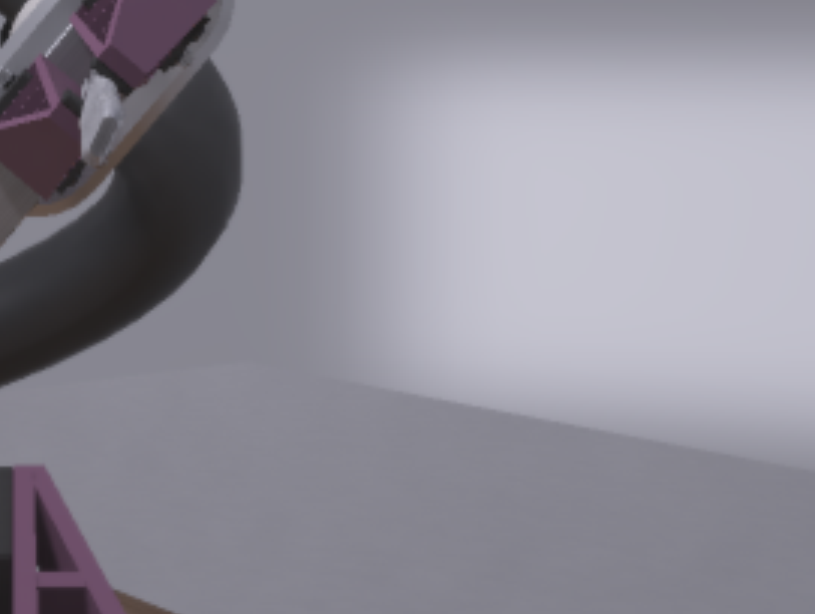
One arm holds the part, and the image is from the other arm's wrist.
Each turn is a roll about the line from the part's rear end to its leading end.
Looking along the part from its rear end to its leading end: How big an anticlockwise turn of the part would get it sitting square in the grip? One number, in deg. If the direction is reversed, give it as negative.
15.6
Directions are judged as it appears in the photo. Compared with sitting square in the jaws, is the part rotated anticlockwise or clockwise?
anticlockwise
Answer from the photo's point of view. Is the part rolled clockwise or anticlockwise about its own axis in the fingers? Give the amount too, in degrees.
anticlockwise, 15.6°
